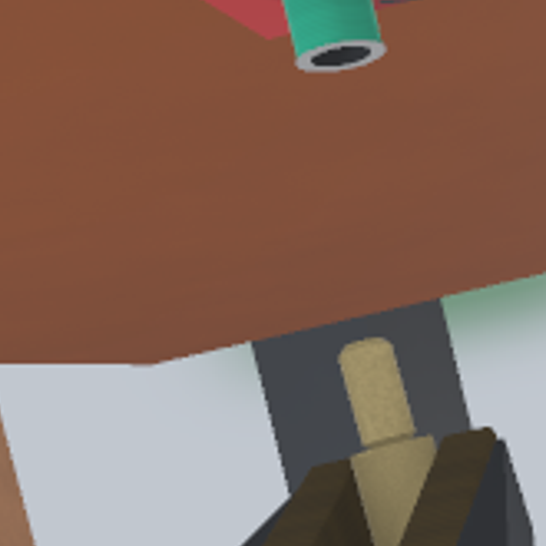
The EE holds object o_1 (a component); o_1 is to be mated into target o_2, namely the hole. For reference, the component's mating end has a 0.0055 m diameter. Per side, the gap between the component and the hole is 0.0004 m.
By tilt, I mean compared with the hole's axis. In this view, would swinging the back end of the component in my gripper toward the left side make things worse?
No
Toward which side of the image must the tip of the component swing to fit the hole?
Right
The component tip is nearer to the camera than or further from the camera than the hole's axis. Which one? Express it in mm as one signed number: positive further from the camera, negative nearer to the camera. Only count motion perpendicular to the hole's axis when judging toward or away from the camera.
-1
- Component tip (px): (362, 342)
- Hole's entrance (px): (341, 56)
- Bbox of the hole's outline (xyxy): [310, 45, 371, 66]
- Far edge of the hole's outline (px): (342, 65)
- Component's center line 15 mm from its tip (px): (401, 484)
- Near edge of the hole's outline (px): (339, 46)
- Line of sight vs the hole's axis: 73.4°
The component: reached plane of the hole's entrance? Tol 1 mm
No
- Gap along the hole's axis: 29 mm
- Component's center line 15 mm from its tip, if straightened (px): (397, 485)
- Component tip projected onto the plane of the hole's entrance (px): (293, 60)
